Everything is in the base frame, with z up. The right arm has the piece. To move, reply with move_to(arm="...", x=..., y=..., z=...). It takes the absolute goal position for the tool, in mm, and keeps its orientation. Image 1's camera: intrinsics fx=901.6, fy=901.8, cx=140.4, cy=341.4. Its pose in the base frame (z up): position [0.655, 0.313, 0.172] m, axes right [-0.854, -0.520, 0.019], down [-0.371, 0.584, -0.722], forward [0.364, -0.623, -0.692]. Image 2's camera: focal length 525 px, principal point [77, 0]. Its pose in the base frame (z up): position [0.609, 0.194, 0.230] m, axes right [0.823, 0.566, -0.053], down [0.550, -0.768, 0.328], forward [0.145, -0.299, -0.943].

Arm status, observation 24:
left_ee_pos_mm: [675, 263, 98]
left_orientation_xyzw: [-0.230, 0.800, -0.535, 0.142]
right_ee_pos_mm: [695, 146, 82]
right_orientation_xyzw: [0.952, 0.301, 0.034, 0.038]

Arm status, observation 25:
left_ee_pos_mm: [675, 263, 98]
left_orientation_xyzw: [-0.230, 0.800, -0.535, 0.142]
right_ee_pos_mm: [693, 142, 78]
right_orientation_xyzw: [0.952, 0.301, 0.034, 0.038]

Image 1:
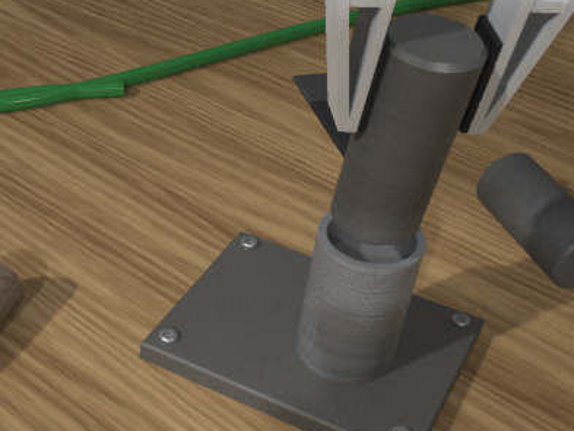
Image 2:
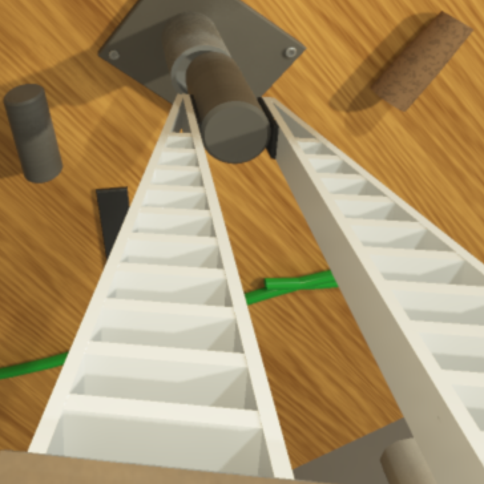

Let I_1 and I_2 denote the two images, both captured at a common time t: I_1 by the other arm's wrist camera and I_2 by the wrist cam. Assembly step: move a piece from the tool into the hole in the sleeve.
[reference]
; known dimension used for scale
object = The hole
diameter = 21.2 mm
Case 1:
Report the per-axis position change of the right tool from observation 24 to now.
[-2, -4, -4]
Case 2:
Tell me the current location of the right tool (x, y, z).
[693, 142, 78]
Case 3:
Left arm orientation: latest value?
[-0.230, 0.800, -0.535, 0.142]
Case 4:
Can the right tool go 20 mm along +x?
move_to(arm="right", x=713, y=142, z=78)
